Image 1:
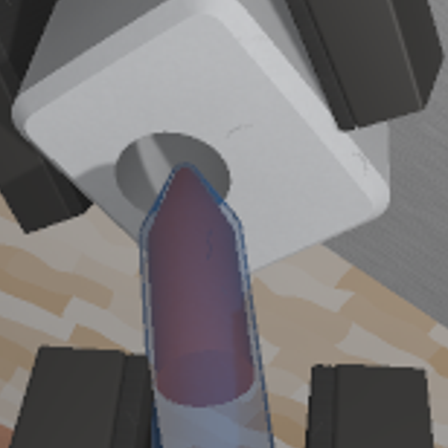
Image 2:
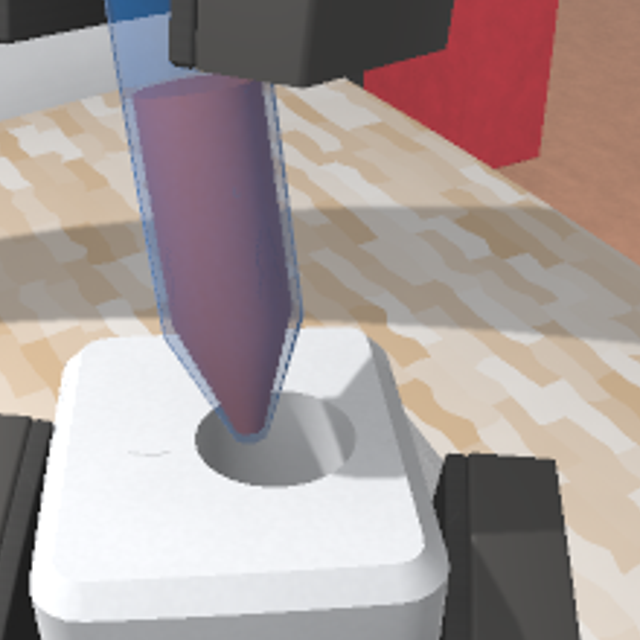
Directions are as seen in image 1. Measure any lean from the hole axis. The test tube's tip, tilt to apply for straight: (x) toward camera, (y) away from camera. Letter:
y
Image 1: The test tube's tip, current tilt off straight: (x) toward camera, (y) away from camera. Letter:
x
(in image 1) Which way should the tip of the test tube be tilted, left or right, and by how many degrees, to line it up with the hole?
Right, 11.0 degrees
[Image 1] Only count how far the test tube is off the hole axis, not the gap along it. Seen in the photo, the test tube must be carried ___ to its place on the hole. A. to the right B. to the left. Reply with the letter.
B
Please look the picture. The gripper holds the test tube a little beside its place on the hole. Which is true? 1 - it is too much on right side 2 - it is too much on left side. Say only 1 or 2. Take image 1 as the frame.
1
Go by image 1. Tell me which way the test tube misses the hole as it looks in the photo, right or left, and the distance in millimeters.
Right, 1 millimeter
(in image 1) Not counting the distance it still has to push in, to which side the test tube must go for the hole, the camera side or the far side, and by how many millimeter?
To the far side, 2 mm.
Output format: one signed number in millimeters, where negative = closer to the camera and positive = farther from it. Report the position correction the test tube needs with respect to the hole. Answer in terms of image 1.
2
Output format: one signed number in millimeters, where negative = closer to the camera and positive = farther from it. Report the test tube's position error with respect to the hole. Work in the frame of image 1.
-2
